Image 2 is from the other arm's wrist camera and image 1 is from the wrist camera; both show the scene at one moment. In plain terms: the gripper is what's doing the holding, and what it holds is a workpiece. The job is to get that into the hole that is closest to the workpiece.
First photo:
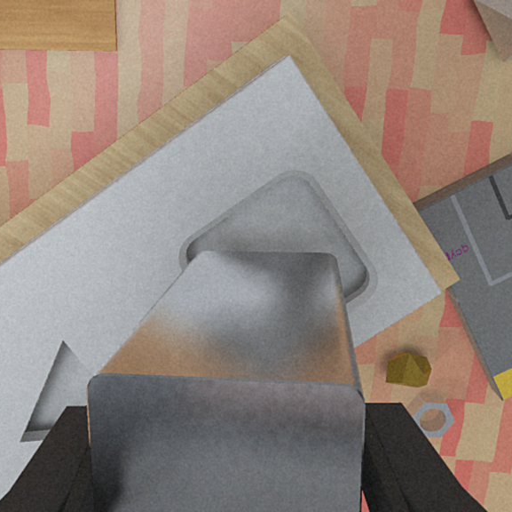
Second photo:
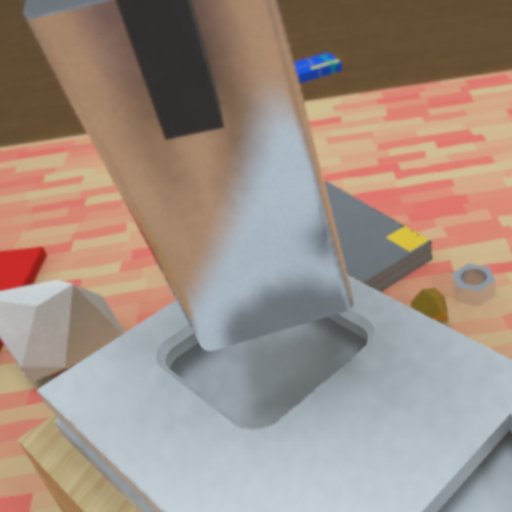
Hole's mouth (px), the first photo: [278, 269]
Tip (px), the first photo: [264, 320]
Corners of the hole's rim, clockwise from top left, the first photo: [176, 253], [299, 168], [379, 286], [259, 362]
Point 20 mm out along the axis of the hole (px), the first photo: [286, 293]
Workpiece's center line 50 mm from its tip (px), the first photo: [245, 404]
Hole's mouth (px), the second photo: [265, 342]
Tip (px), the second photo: [268, 275]
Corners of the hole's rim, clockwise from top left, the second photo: [154, 353], [272, 272], [376, 330], [256, 431]
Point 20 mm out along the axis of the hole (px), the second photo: [251, 286]
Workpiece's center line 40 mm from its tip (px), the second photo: [219, 146]
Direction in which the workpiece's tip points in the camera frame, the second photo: [0.12, 0.68, 0.73]
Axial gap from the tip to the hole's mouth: 26.7 mm
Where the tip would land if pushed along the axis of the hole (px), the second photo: [286, 353]
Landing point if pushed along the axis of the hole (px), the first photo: [258, 285]

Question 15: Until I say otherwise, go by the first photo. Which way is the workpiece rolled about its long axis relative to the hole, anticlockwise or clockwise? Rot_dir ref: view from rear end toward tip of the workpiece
Clockwise

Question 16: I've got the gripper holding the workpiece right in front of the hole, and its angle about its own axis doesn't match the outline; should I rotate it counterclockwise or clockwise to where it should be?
Rotate it 34.3° counterclockwise.

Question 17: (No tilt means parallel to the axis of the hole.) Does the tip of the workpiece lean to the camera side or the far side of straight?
It leans to the far side, by 6.8°.

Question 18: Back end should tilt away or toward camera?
away

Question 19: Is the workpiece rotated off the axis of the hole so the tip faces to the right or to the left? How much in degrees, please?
Right, 6.8 degrees

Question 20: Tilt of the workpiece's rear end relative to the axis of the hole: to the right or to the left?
Left

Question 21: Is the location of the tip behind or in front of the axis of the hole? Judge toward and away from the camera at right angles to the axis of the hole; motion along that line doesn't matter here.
Behind

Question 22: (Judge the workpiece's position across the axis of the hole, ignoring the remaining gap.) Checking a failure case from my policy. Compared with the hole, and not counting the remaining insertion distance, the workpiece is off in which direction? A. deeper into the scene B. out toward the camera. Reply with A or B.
A

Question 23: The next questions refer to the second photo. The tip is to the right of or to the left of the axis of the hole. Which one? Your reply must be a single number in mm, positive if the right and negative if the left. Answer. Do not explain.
4.6

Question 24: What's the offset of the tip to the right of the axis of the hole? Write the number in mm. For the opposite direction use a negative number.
4.6

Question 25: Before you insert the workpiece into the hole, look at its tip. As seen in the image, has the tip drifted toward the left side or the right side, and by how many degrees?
The right side, 5.3 degrees

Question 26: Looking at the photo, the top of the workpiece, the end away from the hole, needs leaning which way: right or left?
right
